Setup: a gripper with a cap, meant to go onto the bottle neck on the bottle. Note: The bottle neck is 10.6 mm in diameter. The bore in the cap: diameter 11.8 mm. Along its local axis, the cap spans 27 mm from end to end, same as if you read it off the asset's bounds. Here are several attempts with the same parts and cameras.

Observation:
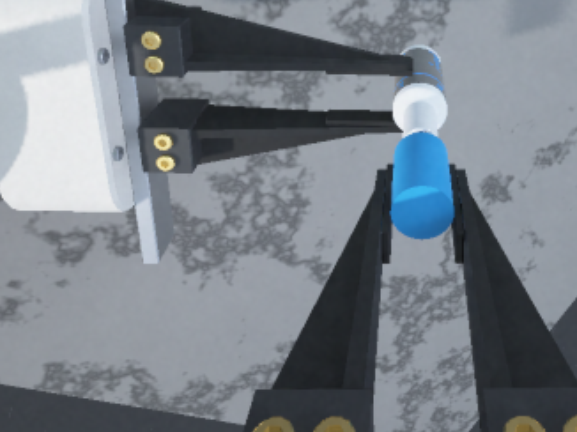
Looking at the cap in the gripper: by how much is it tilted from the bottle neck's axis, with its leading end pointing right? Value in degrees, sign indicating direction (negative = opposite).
0
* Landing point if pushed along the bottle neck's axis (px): (420, 144)

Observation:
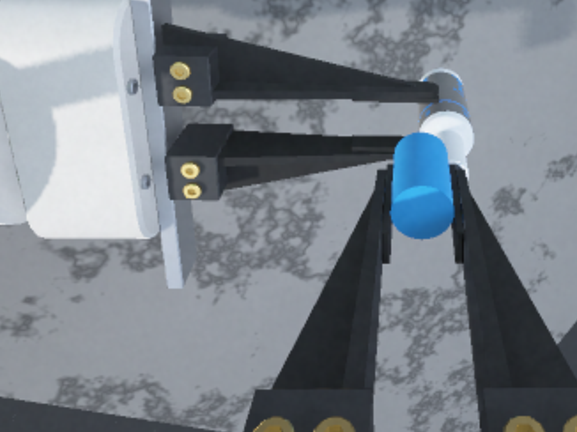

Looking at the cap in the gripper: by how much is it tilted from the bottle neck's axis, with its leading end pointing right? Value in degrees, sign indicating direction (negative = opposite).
0
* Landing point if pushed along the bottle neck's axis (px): (420, 149)

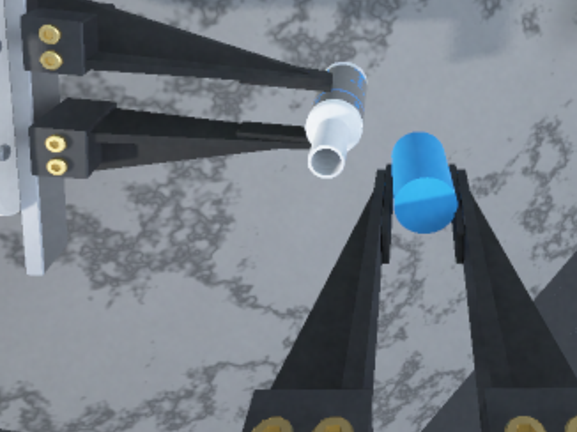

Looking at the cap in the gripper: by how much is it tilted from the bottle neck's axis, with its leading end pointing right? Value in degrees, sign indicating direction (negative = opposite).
-1
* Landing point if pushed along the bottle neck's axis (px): (418, 155)
